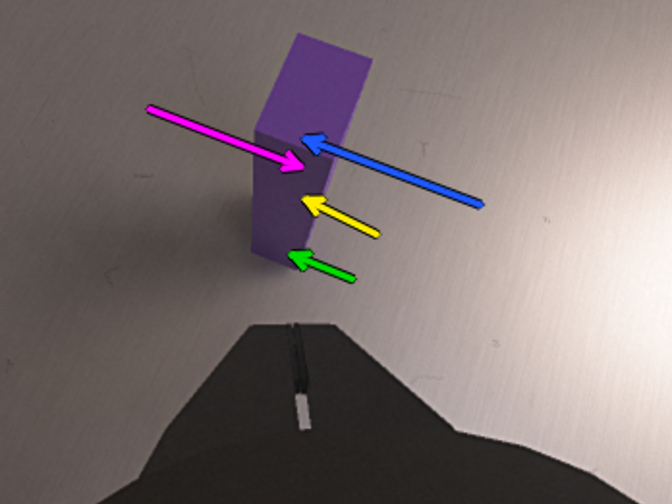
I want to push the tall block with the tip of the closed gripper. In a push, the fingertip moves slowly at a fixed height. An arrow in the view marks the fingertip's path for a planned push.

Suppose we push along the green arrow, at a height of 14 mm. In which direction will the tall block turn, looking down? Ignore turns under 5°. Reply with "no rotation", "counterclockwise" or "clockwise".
clockwise
